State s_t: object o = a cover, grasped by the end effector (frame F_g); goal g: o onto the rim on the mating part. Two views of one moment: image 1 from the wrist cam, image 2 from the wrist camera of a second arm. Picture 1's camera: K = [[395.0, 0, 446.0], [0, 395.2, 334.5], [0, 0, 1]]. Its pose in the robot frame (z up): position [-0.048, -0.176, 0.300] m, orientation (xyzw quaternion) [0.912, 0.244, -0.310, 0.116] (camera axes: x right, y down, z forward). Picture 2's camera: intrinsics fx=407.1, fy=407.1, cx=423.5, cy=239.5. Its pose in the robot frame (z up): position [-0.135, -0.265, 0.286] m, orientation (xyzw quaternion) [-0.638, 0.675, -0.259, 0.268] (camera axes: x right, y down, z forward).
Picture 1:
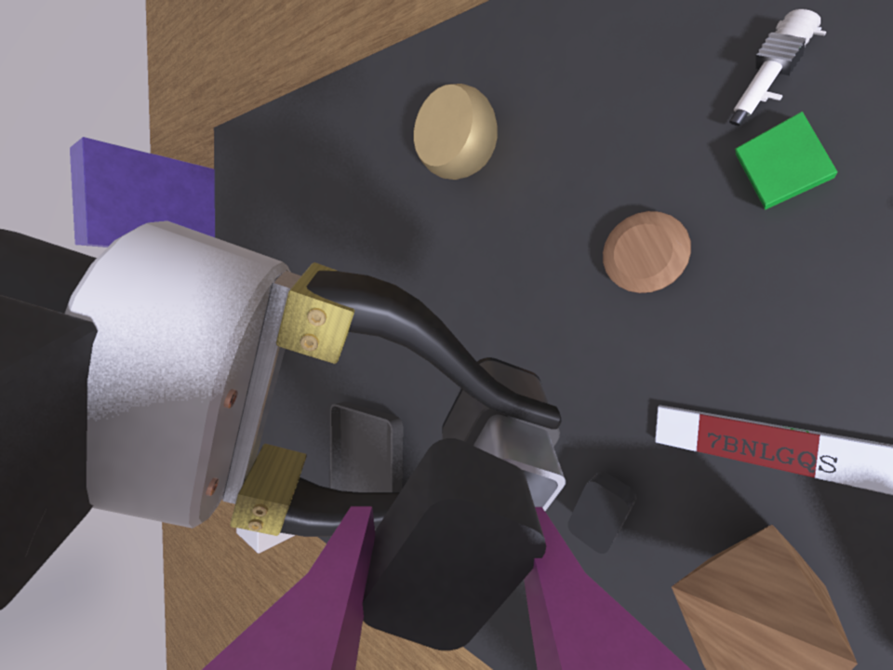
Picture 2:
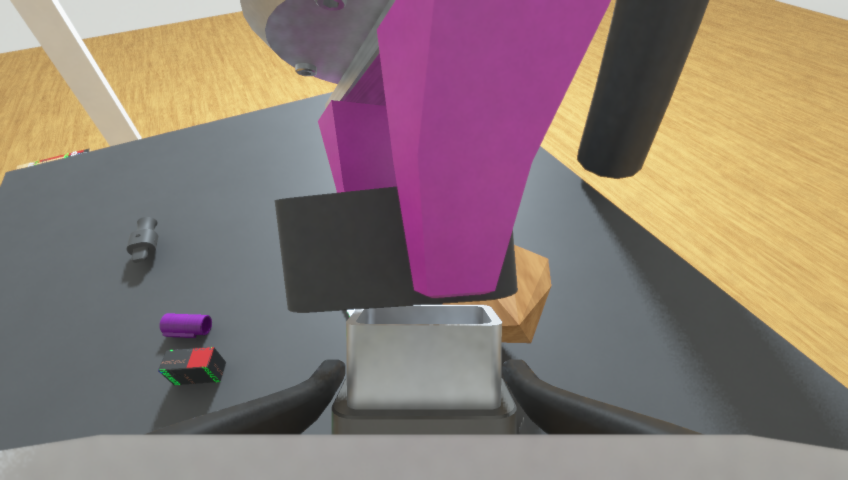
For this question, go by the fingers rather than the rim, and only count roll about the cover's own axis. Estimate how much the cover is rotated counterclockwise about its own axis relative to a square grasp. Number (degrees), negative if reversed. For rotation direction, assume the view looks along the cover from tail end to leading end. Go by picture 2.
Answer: -29.4

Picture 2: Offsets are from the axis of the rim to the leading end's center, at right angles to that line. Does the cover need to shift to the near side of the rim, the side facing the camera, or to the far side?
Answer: far

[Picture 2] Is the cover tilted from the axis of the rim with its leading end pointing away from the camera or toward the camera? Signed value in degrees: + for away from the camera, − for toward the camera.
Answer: 0.9

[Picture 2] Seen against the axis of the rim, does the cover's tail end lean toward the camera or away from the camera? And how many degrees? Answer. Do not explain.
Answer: Toward, 0.9°

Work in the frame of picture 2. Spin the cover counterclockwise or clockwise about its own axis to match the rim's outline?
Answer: Counterclockwise
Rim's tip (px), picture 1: [506, 509]
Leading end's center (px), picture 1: [447, 510]
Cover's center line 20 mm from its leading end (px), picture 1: [449, 573]
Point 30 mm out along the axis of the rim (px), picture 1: [521, 604]
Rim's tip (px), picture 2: [424, 313]
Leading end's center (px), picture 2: [407, 290]
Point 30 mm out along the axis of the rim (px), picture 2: [424, 207]
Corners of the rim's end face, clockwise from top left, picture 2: [358, 304], [489, 304], [504, 325], [343, 325]
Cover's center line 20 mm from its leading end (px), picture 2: [398, 201]
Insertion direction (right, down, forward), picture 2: [0.00, 1.00, 0.05]
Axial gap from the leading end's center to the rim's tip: 10.7 mm
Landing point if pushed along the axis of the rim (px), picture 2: [407, 337]
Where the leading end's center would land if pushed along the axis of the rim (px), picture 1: [447, 482]
